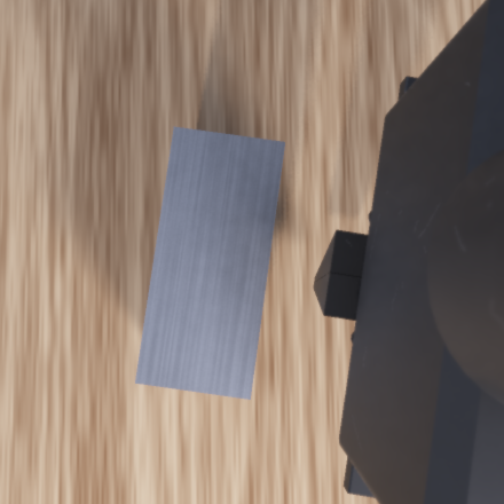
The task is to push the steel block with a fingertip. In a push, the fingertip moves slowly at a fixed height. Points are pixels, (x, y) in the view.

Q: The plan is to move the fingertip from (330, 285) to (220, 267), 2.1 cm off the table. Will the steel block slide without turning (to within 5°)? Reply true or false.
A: true
